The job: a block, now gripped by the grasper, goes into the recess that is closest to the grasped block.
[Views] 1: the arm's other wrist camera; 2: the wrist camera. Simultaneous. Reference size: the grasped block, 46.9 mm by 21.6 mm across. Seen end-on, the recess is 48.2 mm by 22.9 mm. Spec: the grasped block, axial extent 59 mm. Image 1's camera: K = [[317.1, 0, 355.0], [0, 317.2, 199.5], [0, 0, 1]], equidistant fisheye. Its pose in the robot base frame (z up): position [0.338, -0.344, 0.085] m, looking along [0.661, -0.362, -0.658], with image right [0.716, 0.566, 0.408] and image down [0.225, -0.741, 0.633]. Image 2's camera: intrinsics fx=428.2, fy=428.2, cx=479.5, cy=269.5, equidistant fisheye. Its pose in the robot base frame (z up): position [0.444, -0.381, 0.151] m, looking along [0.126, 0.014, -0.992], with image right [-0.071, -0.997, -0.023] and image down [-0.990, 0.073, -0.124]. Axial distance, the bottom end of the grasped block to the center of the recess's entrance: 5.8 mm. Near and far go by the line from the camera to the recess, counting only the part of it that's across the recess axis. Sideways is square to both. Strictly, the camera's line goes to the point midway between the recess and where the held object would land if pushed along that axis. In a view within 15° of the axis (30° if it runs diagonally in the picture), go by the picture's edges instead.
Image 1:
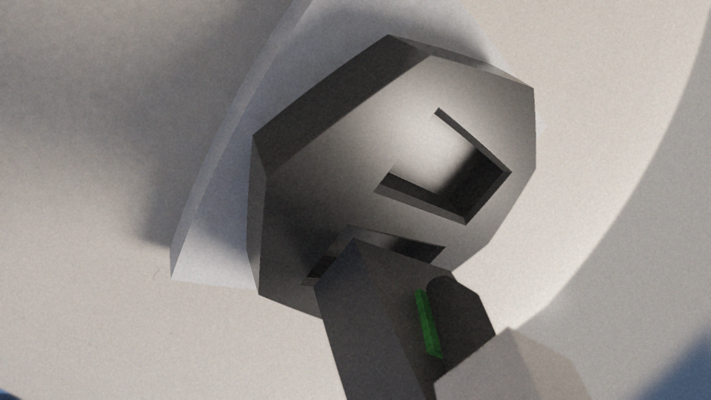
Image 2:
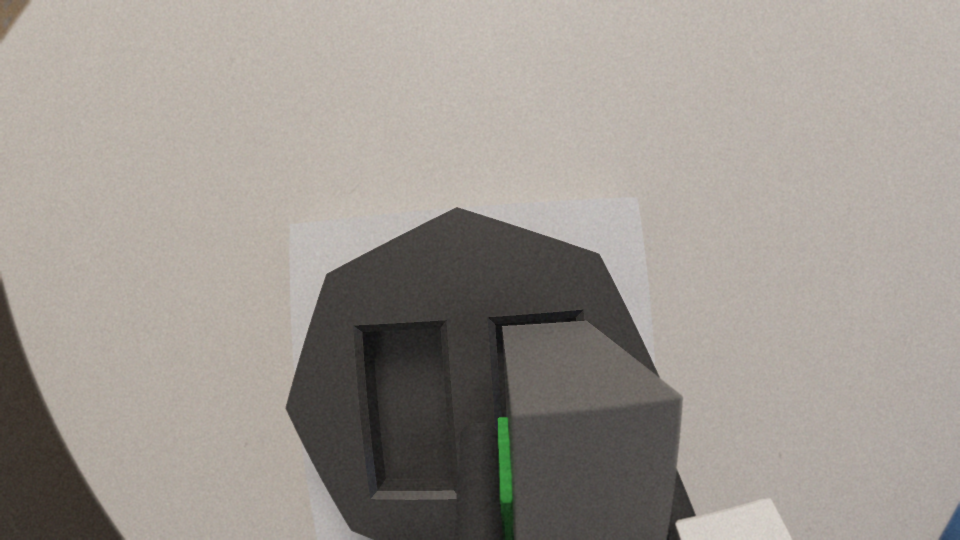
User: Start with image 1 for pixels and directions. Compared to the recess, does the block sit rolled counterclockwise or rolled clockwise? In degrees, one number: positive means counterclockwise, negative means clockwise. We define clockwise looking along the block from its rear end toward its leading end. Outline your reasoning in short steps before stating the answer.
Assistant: Across its leading end, its midline runs from (369, 298) to (409, 257)
Matched to the recess, that would run from (370, 298) to (409, 257)
So it's rolled about 1° clockwise
Answer: -1

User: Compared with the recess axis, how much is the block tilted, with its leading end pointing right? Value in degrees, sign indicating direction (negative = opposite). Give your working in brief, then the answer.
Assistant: Leading end at (389, 279)
30 mm back along its center line: (426, 355)
If it were straight, that would be at (435, 354)
The difference has a component of 7.6 px left
At about 3.49 px/mm, that's 7.6 / 3.49 = 2.2 mm
Its rear end leans asin(2.2 / 30) = 4° that way, so its leading end points right
Answer: 4

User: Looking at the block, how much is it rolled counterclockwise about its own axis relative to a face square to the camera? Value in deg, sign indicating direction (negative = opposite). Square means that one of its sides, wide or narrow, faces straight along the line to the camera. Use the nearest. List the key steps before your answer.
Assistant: Across its leading end, its midline runs from (369, 298) to (409, 257)
Square to the camera, that would run from (360, 292) to (417, 264)
So it's rolled about 33° counterclockwise
Answer: 33

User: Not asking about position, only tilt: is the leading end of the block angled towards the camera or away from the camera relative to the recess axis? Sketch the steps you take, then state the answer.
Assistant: Leading end at (389, 279)
30 mm back along its center line: (426, 355)
If it were straight, that would be at (435, 354)
The difference has a component of 2.8 px towards the camera
At about 0.59 px/mm, that's 2.8 / 0.59 = 4.7 mm
Its rear end leans asin(4.7 / 30) = 9° that way, so its leading end points away from the camera
Answer: away

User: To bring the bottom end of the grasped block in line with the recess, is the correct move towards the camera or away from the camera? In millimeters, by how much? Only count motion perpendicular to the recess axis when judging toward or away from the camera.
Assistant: towards, 0.5 mm
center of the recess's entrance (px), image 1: (381, 265)
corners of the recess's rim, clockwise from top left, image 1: (349, 230), (440, 249), (403, 287), (307, 281)
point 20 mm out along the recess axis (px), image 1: (410, 312)
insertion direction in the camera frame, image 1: [-0.41, -0.63, 0.66]
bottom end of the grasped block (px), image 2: (547, 410)
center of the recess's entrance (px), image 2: (542, 406)
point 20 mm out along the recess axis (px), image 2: (552, 423)
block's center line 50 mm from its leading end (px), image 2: (583, 521)
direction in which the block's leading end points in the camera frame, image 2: [0.03, -0.05, 1.00]
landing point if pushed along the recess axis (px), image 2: (544, 405)
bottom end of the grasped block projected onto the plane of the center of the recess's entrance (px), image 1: (381, 266)
